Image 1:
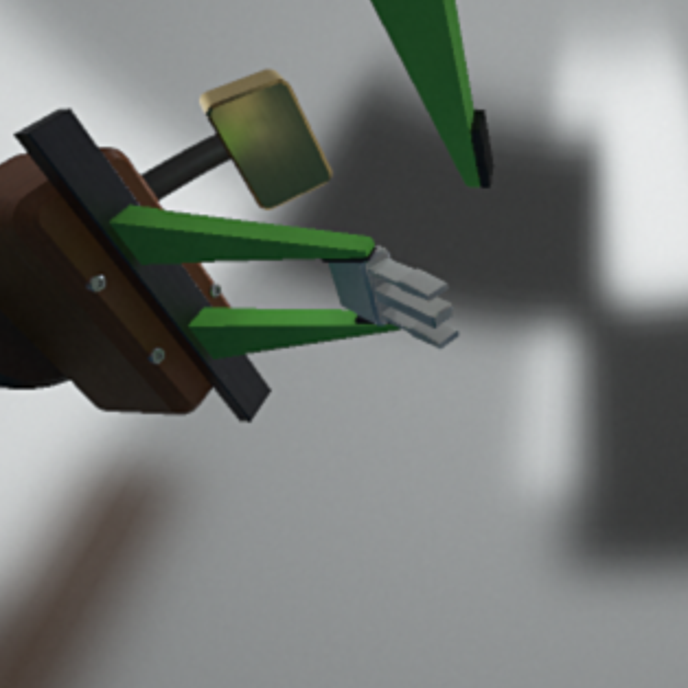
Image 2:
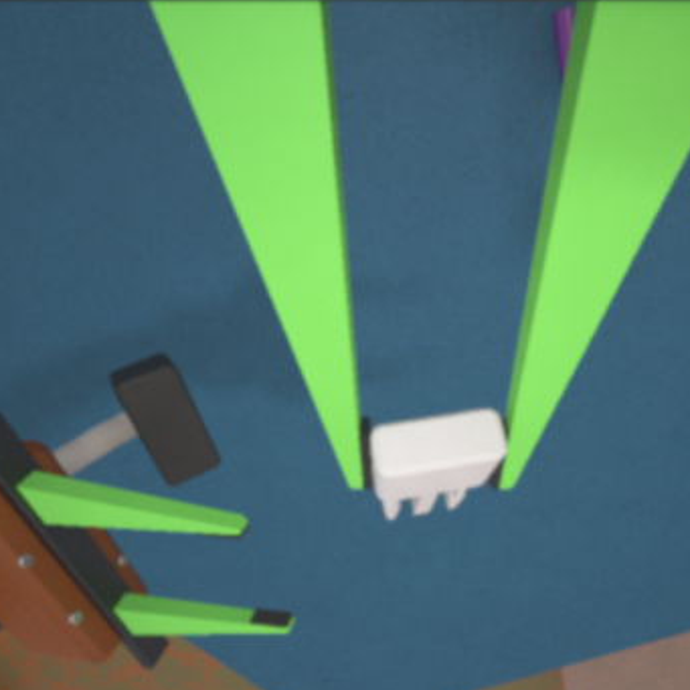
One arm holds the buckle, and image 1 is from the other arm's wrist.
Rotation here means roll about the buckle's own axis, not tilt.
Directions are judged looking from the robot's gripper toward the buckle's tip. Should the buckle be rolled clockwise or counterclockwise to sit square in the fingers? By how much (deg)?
clockwise, 11 degrees
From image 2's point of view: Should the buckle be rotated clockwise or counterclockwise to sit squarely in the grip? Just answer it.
clockwise
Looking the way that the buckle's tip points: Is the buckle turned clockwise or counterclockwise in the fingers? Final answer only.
counterclockwise
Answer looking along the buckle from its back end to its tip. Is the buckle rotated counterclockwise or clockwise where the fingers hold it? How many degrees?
counterclockwise, 11 degrees
